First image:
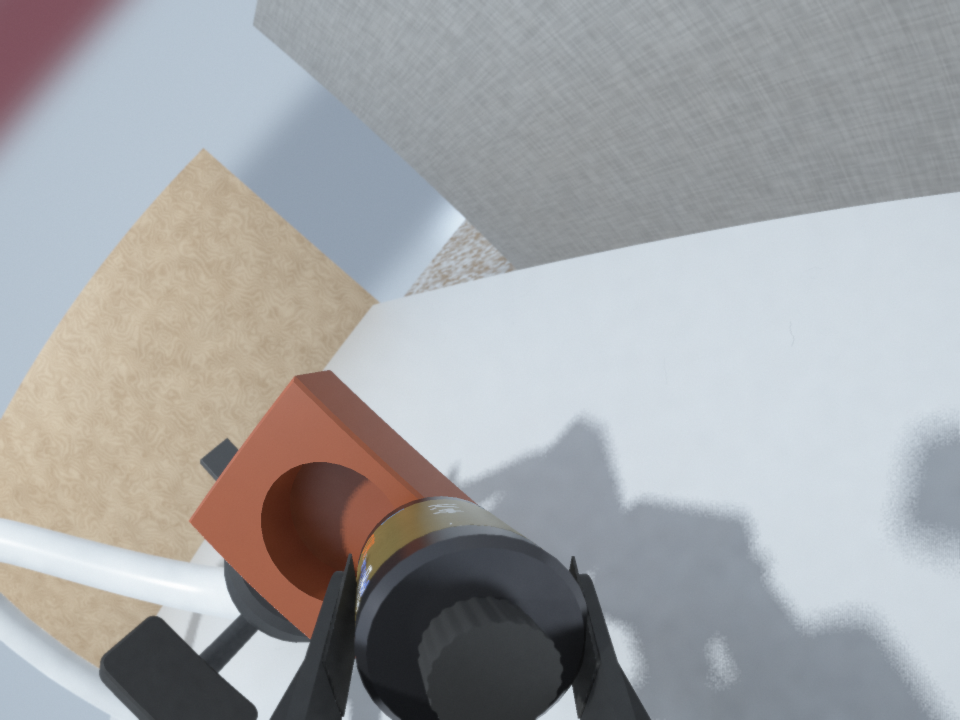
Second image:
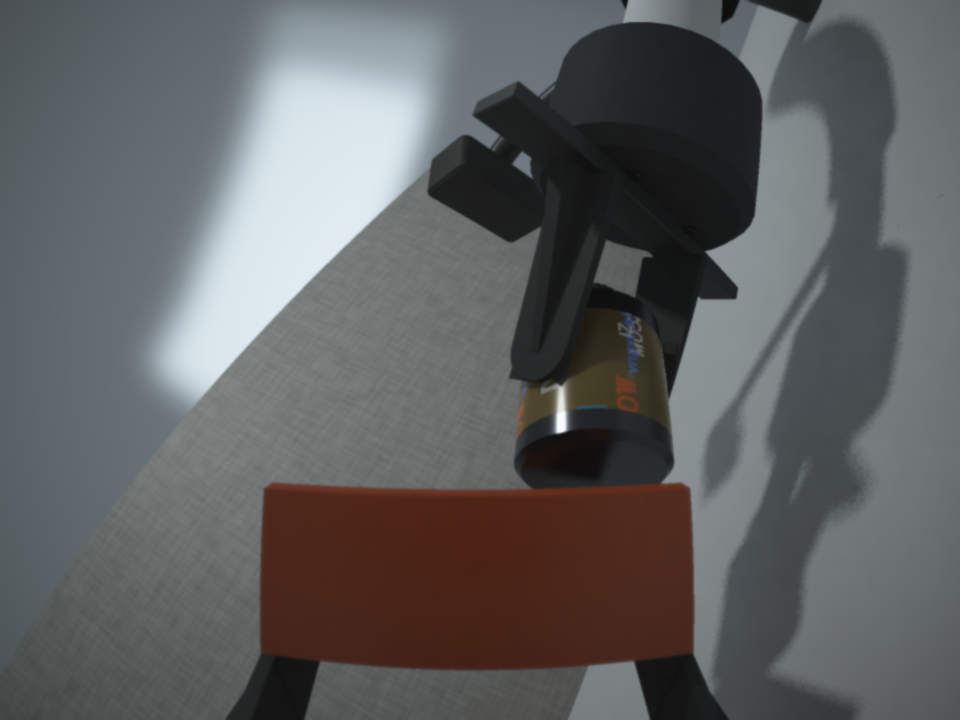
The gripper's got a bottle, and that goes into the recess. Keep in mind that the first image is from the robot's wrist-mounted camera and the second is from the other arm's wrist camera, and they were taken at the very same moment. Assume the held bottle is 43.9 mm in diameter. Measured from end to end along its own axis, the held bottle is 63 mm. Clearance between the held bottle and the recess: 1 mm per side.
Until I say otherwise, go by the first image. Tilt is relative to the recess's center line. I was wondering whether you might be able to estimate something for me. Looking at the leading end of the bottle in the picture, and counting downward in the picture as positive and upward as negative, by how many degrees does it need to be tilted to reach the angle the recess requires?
-9°

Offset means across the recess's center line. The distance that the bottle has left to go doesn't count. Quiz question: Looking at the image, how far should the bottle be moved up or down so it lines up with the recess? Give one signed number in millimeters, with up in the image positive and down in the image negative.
+5.3 mm

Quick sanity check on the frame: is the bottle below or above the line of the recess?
Below
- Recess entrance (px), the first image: (329, 536)
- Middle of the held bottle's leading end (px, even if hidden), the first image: (438, 573)
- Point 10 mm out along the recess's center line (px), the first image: (316, 549)
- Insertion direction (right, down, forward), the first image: [0.09, -0.03, 1.00]
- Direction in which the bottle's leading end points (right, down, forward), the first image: [-0.21, 0.13, 0.97]
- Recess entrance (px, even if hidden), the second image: (489, 501)
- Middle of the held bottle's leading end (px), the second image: (594, 475)
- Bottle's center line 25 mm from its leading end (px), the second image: (593, 398)
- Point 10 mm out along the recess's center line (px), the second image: (489, 457)
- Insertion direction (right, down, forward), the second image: [0.00, 0.94, -0.33]
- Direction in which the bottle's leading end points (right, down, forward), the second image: [-0.12, 0.78, -0.61]
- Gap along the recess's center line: 7.2 mm
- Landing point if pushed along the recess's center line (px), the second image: (595, 502)
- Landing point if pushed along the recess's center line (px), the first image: (442, 562)

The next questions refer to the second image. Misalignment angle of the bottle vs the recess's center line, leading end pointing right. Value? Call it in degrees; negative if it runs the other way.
-4

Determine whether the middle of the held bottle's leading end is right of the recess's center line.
Yes

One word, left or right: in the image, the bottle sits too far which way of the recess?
right

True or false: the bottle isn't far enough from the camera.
False
